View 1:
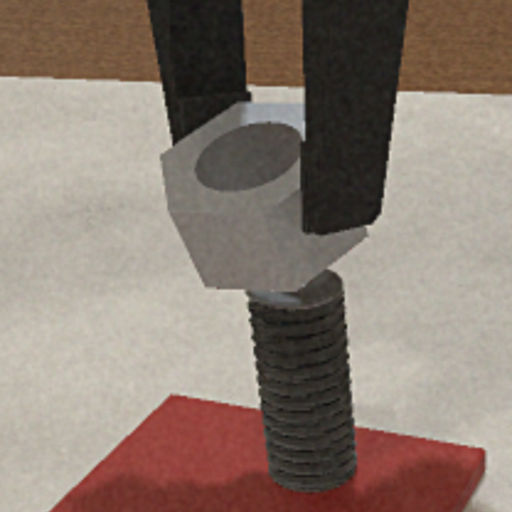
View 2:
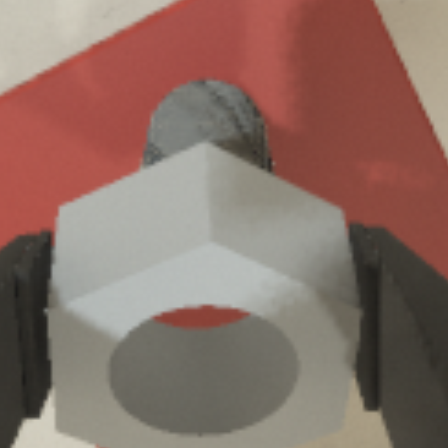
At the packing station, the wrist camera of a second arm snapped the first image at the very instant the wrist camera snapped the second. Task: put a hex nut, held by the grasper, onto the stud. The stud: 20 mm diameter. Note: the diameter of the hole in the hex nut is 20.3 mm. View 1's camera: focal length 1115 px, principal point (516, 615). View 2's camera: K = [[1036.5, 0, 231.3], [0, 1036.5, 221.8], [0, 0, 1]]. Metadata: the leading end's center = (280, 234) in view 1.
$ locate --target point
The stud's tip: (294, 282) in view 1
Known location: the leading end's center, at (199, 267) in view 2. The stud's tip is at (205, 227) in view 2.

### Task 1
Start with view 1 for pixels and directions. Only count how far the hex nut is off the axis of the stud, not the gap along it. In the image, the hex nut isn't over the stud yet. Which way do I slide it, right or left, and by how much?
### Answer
Right, 2 mm

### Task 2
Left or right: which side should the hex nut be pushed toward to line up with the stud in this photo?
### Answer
right
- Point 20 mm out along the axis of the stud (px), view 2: (203, 291)
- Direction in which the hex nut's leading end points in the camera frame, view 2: [-0.05, -0.63, 0.77]
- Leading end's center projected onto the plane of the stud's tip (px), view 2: (200, 238)
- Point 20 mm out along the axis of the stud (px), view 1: (283, 179)

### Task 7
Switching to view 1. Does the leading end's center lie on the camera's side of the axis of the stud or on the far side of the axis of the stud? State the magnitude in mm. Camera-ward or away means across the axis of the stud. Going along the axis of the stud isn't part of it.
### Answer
0 mm
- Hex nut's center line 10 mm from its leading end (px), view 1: (262, 189)

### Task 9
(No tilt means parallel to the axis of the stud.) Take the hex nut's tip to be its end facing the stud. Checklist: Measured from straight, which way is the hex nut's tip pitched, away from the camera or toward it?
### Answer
The tip is pitched 13.3° away from the camera.

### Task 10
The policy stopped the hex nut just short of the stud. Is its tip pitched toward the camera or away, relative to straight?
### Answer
Its tip is pitched away from the camera.
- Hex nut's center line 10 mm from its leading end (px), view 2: (201, 327)
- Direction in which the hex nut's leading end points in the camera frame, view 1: [0.16, 0.55, 0.82]
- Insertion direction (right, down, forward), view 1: [-0.03, 0.76, 0.65]
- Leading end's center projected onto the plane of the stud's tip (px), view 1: (286, 283)

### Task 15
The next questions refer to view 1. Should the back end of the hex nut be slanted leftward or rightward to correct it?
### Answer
It should be slanted rightward.

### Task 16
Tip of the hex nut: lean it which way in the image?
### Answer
Left

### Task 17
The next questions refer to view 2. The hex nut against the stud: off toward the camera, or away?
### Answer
away

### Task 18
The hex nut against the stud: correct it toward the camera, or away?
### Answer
toward the camera
